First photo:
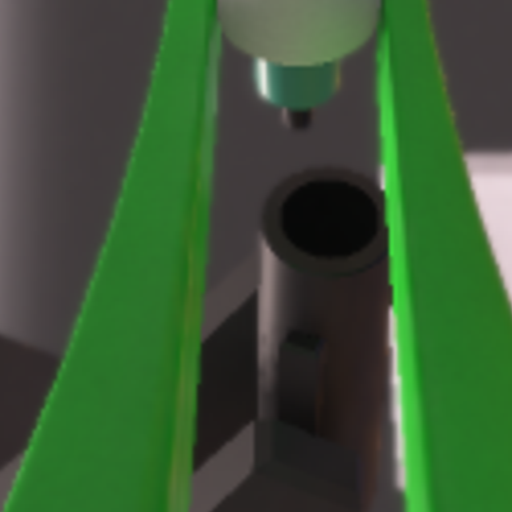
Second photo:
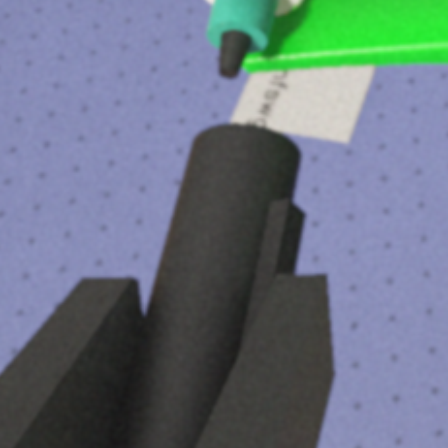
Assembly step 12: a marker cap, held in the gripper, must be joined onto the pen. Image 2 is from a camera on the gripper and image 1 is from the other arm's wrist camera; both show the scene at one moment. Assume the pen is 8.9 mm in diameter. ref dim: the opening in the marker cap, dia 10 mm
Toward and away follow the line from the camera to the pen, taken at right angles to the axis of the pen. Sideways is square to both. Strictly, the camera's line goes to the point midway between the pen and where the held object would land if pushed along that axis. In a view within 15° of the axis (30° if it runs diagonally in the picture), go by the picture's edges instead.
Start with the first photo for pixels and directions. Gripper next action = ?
Move the marker cap 3.2 mm left and 3.8 mm farther from the camera. Then push it straight on.
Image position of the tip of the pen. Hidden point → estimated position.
(298, 120)
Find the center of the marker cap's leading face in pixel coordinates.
(329, 217)
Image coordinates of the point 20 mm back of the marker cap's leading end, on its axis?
(323, 344)
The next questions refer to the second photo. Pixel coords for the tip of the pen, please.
(228, 73)
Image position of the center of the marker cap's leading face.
(247, 149)
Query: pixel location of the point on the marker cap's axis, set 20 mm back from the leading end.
(212, 301)
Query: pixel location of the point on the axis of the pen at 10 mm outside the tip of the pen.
(211, 140)
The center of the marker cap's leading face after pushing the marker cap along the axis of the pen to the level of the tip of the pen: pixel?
(262, 86)
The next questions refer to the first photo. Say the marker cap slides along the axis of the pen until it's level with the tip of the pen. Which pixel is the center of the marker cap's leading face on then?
(330, 150)
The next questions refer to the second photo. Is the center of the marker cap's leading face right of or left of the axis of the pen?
Right
